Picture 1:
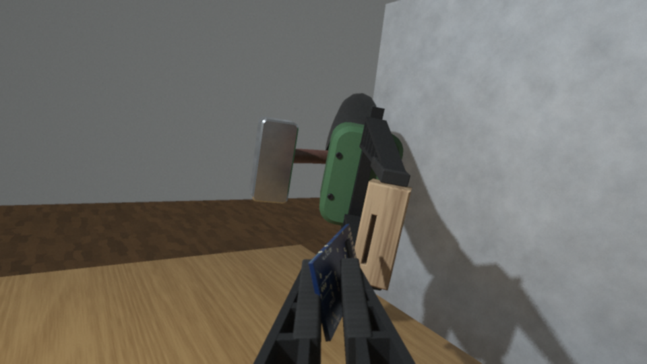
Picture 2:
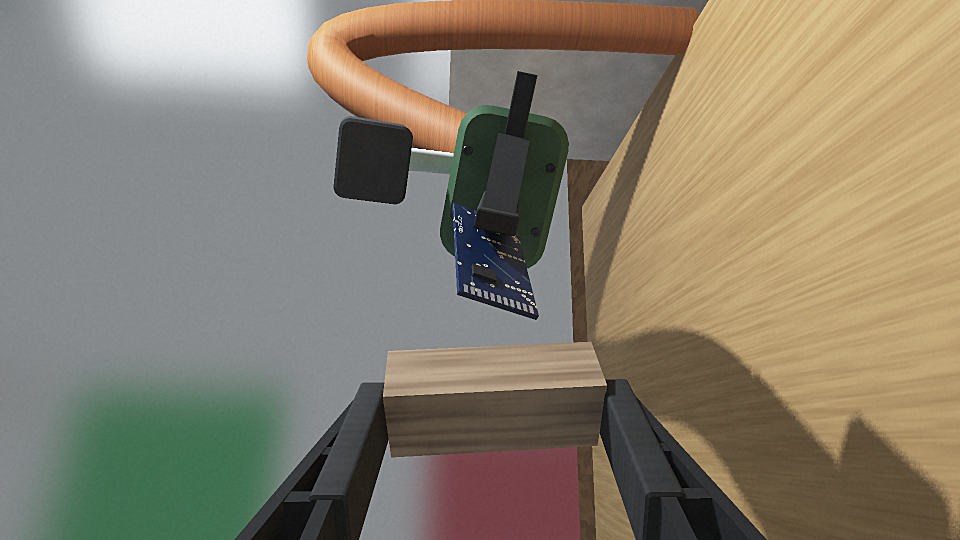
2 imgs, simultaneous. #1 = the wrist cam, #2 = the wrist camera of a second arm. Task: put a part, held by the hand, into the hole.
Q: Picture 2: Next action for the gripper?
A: Turn the part 24.0 deg clockwise, as seen from its back end. Shift the part 2 mm left and 4 mm away from the camera. Then slide it straight in.

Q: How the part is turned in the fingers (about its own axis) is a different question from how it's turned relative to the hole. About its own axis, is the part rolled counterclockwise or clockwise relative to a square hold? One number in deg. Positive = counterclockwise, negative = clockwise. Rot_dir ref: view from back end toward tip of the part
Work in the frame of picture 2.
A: 11.0
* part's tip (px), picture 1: [353, 250]
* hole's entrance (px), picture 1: [368, 240]
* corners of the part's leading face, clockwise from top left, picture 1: [345, 224], [349, 223], [361, 277], [357, 278]
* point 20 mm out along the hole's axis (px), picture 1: [362, 251]
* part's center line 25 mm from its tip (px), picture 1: [341, 269]
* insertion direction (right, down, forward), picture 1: [0.26, -0.10, 0.96]
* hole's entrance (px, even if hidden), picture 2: [500, 362]
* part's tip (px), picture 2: [498, 306]
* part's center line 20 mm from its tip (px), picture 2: [492, 267]
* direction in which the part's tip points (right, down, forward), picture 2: [0.06, 0.53, -0.84]
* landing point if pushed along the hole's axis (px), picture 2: [505, 349]
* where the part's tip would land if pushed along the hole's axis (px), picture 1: [360, 240]
